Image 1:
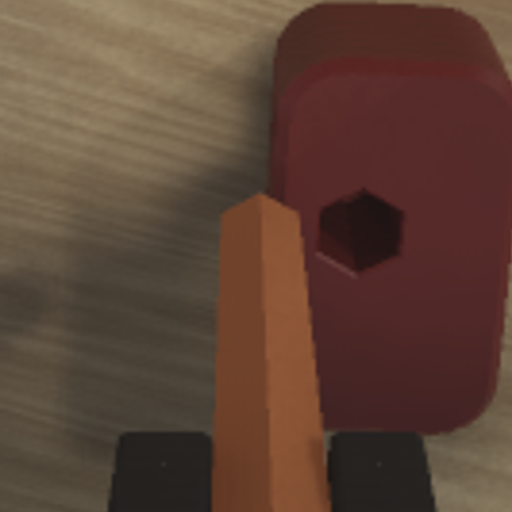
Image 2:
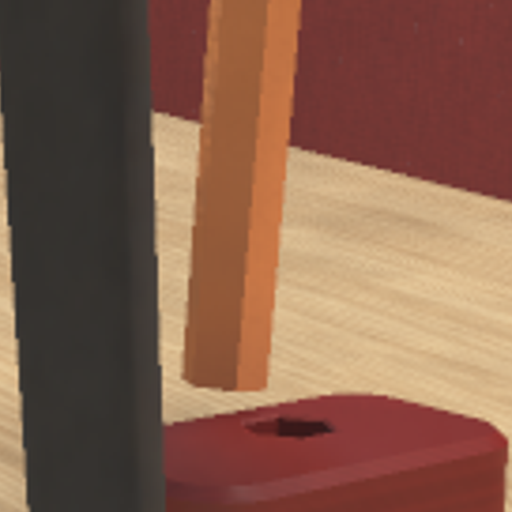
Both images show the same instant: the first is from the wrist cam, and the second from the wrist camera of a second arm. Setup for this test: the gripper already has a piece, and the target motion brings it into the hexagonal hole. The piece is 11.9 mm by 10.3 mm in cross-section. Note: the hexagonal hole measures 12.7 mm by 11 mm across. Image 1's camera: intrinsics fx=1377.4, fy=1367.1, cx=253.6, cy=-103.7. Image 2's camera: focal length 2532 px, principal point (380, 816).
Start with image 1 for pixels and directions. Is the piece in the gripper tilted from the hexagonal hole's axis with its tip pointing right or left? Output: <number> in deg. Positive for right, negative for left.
-1
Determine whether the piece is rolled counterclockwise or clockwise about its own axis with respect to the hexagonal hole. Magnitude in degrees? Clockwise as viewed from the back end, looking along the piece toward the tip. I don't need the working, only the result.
counterclockwise, 3°
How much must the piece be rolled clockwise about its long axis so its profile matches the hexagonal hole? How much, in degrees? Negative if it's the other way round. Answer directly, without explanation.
3
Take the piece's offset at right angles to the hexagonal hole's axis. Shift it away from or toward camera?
Away
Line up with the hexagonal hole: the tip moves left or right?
right
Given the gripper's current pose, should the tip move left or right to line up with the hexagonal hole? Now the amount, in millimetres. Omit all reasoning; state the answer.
right, 13.4 mm
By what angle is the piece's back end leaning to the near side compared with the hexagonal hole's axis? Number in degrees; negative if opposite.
5
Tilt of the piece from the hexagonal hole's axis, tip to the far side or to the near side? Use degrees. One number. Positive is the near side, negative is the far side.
-5
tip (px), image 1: (259, 234)
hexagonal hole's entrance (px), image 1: (360, 233)
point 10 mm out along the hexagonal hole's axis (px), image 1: (365, 271)
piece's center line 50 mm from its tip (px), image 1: (267, 441)
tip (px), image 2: (224, 384)
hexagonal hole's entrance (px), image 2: (289, 425)
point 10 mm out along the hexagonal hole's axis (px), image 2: (291, 349)
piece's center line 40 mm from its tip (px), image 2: (249, 74)
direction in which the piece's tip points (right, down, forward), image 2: [-0.10, 0.94, 0.31]
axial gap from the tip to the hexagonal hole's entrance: 2.9 mm
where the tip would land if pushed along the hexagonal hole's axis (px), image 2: (223, 406)
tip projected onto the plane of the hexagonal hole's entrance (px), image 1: (259, 224)
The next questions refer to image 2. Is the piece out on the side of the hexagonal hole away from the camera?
Yes
